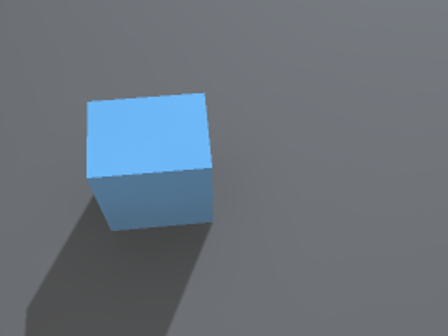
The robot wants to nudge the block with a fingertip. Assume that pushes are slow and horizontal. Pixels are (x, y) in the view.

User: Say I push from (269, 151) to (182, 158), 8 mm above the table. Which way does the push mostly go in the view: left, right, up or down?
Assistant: left

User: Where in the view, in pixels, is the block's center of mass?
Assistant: (154, 166)

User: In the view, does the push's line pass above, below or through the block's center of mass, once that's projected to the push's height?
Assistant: Above it

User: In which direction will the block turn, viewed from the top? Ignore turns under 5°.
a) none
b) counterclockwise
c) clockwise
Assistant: b
